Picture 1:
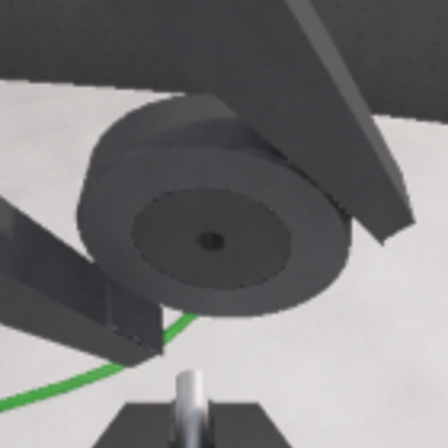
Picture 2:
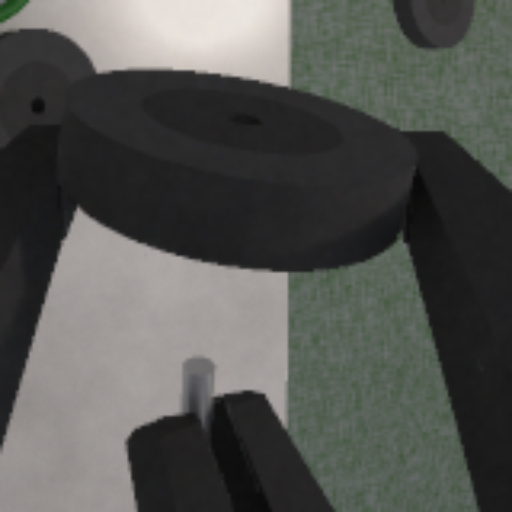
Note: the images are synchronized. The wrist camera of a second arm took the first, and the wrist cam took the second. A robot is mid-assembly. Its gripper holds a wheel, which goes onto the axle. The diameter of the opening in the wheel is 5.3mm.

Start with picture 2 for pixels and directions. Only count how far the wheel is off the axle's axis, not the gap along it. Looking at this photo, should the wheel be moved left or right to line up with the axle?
It should be moved left.

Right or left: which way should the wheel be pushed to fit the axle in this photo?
It should be pushed to the left.

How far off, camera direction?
2.1 mm too far from the camera.

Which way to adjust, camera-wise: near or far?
Near.

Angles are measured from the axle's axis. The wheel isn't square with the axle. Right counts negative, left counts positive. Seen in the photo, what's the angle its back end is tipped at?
-6°

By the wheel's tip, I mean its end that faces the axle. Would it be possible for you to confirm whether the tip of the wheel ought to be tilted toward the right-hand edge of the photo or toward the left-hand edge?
It ought to be tilted toward the right-hand edge.

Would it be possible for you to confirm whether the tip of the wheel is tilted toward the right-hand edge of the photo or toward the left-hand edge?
It is tilted toward the left-hand edge.

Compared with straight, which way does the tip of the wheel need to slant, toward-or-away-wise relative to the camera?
Away from the camera
